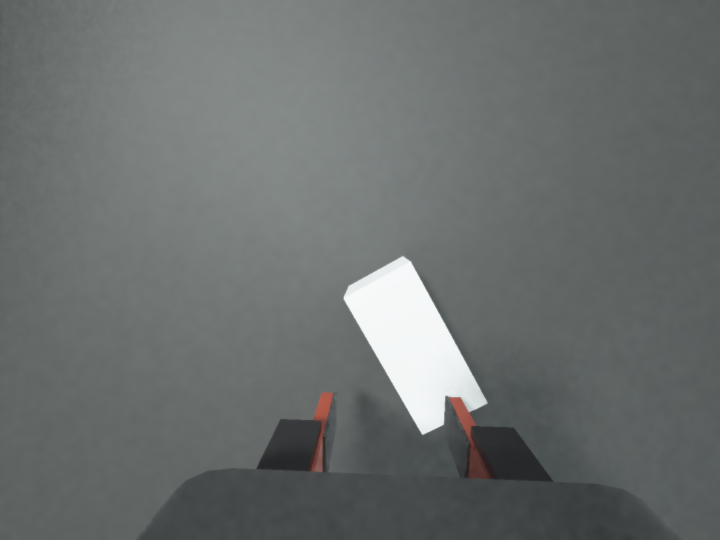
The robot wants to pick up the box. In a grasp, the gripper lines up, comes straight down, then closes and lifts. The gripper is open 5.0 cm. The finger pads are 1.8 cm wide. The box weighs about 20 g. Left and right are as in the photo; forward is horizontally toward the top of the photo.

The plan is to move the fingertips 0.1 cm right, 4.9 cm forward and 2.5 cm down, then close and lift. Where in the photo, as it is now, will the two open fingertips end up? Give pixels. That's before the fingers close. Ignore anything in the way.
[343, 295] and [437, 297]

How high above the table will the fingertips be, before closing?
0.7 cm

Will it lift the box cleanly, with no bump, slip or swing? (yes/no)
yes
